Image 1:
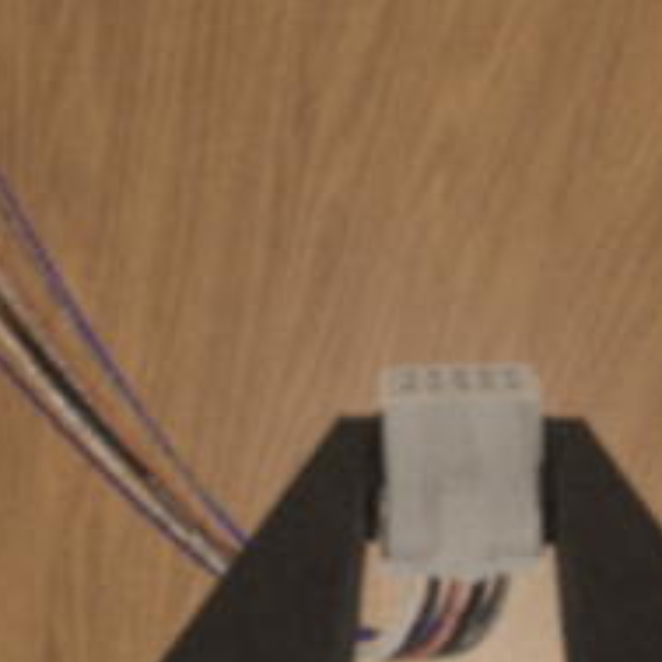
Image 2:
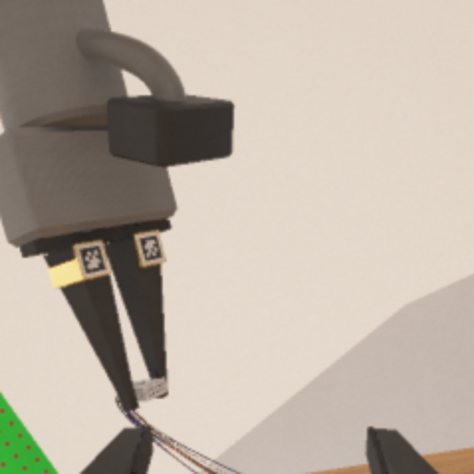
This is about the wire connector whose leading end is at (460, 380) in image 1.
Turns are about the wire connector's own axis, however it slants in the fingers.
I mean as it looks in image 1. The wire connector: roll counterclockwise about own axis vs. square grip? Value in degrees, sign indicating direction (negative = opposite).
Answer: 4
